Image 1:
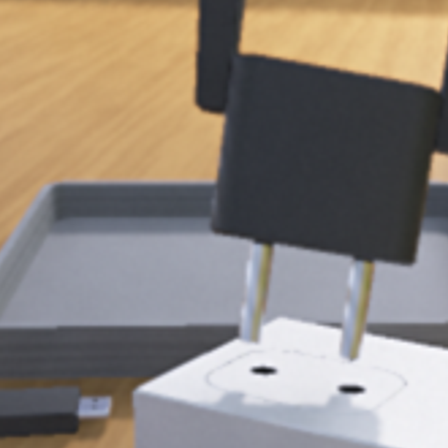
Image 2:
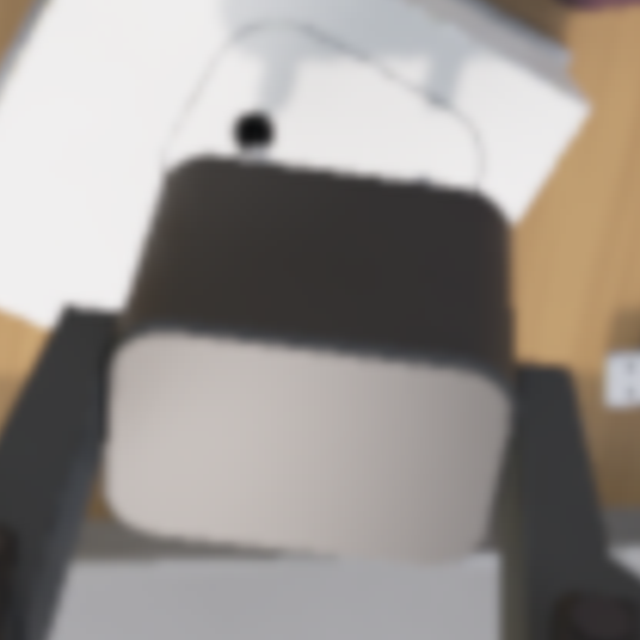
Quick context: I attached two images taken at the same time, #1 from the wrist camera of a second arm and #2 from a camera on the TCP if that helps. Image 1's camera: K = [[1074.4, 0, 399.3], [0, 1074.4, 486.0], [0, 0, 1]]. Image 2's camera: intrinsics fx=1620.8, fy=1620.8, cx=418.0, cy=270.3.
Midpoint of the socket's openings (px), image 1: (307, 379)
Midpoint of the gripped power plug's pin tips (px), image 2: (340, 174)
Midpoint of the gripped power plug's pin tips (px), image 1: (299, 351)

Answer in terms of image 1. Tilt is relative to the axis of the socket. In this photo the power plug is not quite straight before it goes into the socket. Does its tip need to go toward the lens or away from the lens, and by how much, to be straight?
Away from the lens, 12.7°

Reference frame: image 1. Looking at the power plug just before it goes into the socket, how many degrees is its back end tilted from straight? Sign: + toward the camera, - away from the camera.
-12.7°
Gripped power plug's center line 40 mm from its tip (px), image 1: (330, 134)
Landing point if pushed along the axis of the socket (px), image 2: (338, 157)
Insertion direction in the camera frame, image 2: [-0.10, -0.38, 0.92]

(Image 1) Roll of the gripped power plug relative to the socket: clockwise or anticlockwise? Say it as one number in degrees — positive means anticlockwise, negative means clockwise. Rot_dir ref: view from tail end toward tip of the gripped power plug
23.7

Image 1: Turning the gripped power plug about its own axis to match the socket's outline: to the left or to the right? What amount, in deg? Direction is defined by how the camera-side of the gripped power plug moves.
Left, 23.7°
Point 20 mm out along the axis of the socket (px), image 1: (311, 277)

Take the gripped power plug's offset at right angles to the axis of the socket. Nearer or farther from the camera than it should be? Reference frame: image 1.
nearer
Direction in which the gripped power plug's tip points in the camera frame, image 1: [-0.16, 0.97, 0.20]
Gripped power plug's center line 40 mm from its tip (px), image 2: (312, 390)
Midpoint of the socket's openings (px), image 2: (323, 169)
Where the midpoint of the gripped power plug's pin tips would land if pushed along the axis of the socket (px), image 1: (298, 382)
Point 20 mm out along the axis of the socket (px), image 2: (331, 229)
